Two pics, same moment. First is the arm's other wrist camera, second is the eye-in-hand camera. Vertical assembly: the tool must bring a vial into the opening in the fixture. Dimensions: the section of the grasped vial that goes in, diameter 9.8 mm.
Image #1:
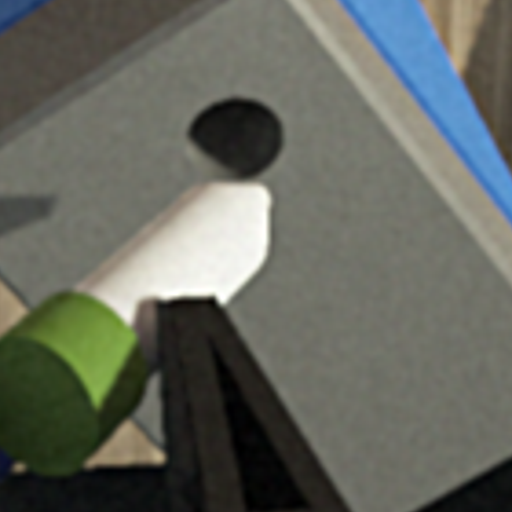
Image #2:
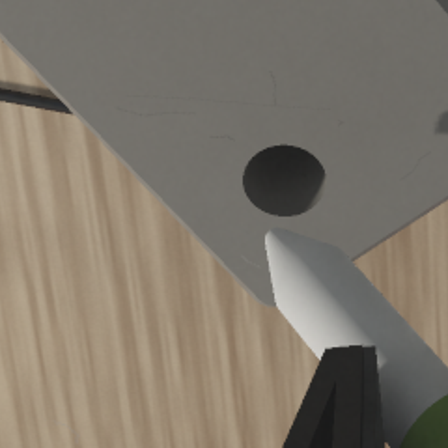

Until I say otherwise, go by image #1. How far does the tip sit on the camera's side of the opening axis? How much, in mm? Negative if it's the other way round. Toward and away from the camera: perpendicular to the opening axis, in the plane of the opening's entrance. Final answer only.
+0.4
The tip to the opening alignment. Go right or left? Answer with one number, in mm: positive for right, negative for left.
-0.8
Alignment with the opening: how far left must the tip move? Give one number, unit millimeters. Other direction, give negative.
+0.8
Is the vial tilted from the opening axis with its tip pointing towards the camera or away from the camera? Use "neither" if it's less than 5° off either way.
Away
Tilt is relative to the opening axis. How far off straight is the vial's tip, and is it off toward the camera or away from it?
18.5°, away from the camera
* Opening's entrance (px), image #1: [235, 139]
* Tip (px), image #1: [257, 196]
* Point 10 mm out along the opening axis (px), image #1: [249, 195]
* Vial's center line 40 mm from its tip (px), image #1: [53, 388]
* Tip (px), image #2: [273, 235]
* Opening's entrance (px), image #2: [284, 181]
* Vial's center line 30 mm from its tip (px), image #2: [416, 403]
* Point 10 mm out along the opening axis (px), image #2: [279, 226]
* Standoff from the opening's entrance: 11.0 mm
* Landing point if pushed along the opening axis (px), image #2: [279, 185]
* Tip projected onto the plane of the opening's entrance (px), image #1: [241, 135]
